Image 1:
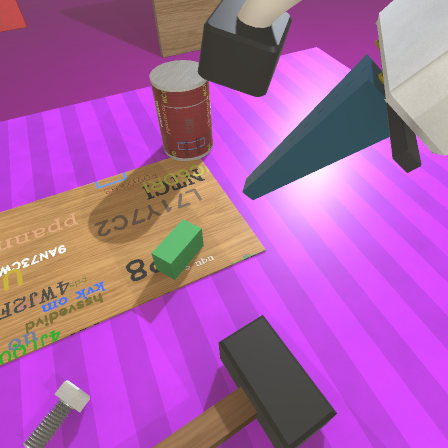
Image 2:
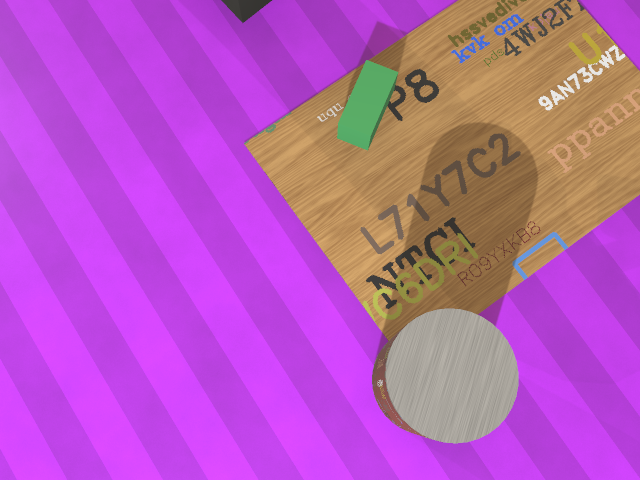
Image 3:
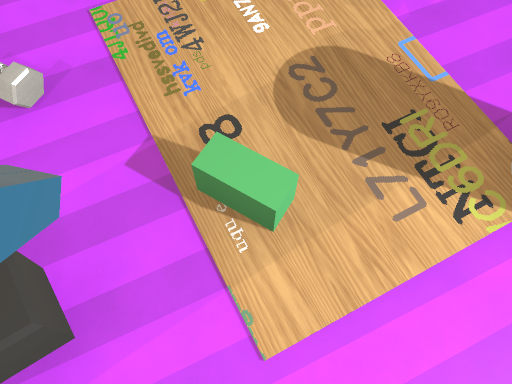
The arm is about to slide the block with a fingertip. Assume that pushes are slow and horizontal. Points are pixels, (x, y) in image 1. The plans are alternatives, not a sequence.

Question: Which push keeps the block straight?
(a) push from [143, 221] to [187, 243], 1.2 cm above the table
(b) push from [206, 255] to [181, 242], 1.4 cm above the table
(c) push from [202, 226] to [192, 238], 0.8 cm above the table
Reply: (c)

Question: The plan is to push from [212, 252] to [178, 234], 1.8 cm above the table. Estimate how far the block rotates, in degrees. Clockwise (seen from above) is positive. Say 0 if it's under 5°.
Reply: -46

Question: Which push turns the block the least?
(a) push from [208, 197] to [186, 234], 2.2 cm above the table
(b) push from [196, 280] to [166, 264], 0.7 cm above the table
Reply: (a)

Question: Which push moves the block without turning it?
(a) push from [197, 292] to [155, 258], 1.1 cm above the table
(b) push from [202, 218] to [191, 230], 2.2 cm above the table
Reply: (b)
